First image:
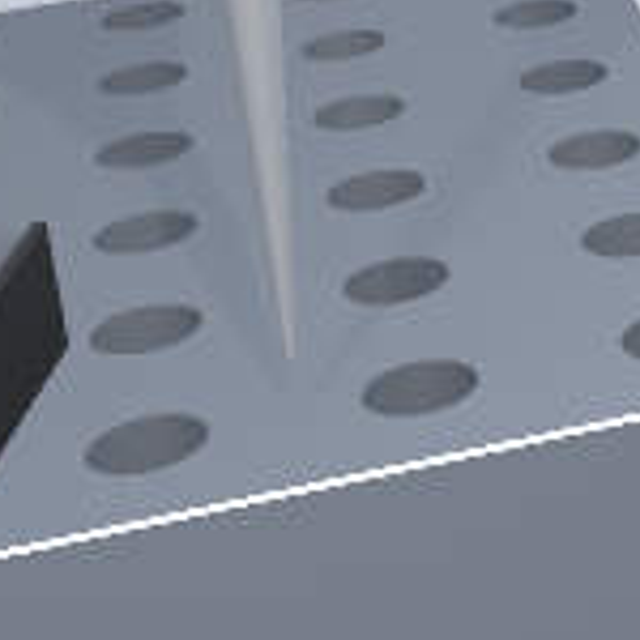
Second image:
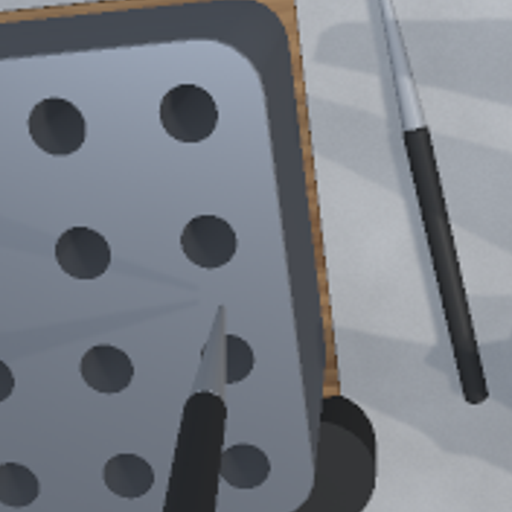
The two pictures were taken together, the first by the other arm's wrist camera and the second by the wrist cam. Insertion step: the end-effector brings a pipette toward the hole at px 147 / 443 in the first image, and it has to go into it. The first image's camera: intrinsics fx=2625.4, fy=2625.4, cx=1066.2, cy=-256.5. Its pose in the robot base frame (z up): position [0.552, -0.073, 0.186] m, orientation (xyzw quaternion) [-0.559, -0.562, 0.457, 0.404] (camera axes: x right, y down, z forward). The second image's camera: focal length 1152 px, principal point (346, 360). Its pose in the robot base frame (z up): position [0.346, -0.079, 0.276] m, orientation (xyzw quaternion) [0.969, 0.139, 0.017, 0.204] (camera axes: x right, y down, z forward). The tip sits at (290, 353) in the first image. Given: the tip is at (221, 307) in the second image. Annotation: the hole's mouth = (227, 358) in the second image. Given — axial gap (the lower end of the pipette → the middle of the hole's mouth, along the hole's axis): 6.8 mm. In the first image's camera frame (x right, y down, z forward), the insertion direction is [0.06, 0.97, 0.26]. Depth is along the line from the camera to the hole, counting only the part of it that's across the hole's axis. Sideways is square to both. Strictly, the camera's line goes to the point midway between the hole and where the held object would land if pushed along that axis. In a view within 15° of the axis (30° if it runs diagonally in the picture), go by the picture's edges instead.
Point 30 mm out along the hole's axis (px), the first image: (97, 136)
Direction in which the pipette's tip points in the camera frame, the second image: [-0.05, -0.36, 0.93]
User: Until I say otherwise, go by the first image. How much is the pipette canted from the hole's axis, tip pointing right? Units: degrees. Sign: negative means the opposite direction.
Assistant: -2
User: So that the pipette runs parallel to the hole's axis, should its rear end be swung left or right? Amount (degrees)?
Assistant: Left, 2 degrees
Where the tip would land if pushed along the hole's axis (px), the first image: (300, 420)
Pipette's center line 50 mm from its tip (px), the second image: (204, 416)
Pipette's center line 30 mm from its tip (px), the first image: (257, 51)
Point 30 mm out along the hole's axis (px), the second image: (206, 428)
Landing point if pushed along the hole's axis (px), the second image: (225, 294)
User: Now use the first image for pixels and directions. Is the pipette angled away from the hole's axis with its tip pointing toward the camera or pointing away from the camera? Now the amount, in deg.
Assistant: Away, 4 degrees
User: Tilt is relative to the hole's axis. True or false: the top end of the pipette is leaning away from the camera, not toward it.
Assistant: False
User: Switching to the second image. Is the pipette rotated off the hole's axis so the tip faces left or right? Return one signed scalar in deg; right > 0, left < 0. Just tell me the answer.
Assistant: -3
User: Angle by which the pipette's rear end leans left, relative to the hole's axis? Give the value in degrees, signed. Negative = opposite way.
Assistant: -3
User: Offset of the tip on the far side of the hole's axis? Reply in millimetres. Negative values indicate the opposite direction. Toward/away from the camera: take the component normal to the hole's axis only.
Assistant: -12.8
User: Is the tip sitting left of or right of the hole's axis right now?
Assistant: Left
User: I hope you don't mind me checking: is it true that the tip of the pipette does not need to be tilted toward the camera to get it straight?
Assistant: No
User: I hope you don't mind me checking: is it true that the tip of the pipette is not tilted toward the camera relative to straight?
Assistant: Yes
